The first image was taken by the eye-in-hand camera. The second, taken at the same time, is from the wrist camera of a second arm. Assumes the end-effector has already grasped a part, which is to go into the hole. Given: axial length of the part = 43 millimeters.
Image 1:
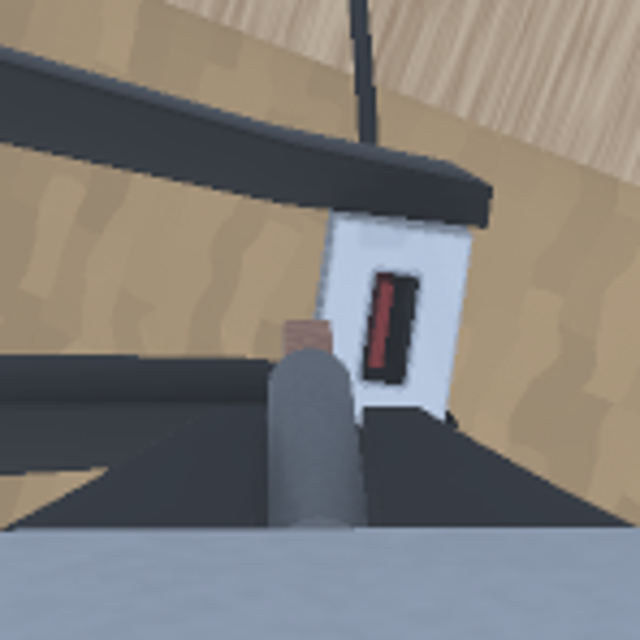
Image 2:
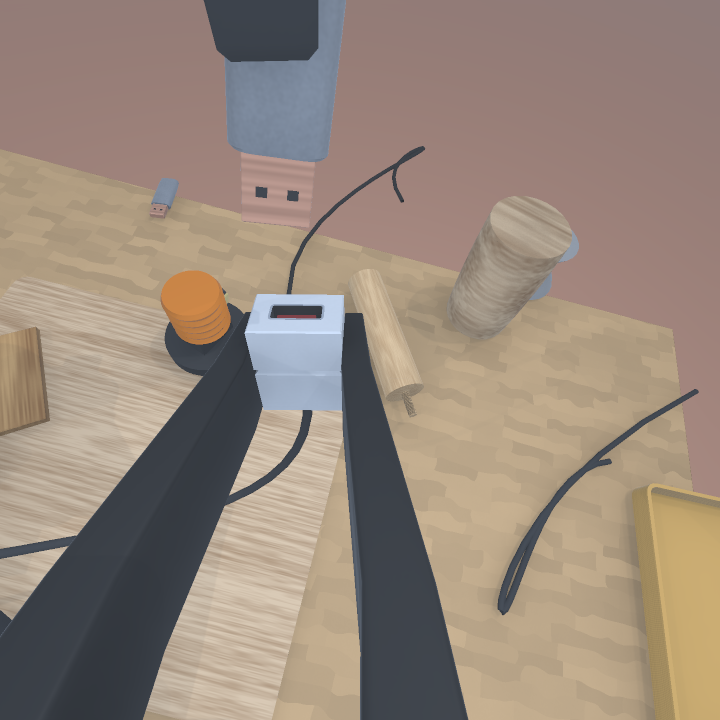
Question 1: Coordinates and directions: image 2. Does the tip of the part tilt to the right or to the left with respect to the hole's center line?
left
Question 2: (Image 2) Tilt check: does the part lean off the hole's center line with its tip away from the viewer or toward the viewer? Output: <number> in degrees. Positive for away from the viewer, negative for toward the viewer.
-0.6
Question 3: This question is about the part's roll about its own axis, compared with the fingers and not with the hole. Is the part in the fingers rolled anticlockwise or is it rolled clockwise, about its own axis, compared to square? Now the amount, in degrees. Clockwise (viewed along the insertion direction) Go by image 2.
clockwise, 0.1°
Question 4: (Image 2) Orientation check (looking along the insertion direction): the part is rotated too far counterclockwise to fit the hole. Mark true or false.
True
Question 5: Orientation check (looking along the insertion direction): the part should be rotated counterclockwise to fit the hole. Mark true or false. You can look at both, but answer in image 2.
False
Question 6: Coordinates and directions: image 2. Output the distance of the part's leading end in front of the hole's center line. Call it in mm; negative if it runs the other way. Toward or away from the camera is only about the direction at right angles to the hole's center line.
+9
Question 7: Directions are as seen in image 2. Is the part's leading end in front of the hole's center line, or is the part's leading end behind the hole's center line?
in front
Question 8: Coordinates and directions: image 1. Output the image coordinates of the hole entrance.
[389, 328]
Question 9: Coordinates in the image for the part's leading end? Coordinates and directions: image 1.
[307, 377]
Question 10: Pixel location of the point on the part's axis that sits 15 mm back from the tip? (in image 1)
[311, 444]
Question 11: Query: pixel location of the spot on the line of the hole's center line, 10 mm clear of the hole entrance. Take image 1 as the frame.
[393, 347]
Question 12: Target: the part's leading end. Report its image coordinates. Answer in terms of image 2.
[275, 219]
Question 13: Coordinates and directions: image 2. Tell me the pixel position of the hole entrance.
[296, 311]
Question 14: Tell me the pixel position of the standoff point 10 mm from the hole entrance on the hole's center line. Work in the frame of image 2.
[292, 277]
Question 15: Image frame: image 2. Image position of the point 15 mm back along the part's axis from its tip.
[279, 131]
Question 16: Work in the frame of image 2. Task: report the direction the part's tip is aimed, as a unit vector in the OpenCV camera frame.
[-0.17, 0.73, 0.66]
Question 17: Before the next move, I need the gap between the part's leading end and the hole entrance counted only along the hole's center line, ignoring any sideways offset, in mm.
29 mm
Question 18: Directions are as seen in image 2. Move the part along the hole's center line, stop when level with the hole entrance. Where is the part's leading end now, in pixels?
[292, 336]
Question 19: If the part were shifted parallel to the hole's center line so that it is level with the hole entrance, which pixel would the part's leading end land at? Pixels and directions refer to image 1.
[308, 318]
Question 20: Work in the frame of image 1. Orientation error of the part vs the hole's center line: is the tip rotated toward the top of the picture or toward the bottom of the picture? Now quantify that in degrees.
up, 9.9°
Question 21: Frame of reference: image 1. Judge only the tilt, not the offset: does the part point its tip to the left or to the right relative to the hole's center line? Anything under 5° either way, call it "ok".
ok
